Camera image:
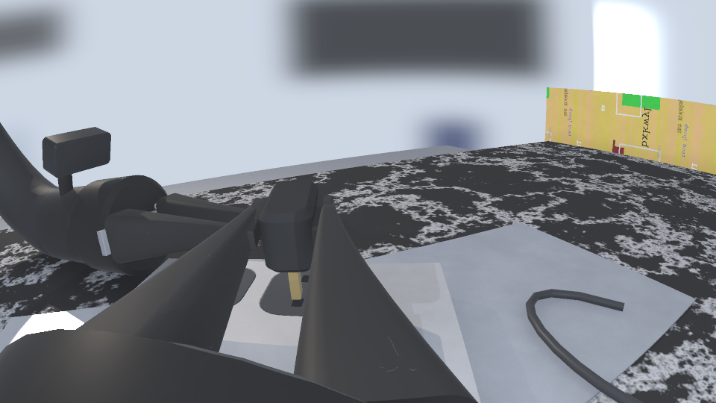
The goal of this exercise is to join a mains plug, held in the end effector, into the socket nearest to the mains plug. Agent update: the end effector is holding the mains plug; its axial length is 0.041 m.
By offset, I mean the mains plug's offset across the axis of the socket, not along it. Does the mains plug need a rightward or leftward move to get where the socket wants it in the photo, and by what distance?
Rightward, 0.8 mm

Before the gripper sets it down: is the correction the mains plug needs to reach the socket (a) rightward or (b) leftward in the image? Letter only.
a

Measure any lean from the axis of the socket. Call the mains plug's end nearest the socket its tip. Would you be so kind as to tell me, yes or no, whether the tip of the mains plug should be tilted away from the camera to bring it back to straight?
No

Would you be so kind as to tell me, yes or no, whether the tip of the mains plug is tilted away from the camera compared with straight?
Yes

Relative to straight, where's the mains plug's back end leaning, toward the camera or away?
It's leaning toward the camera.

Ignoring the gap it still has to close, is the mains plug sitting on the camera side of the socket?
Yes

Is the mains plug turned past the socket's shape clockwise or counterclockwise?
counterclockwise

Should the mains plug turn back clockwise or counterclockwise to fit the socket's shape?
clockwise
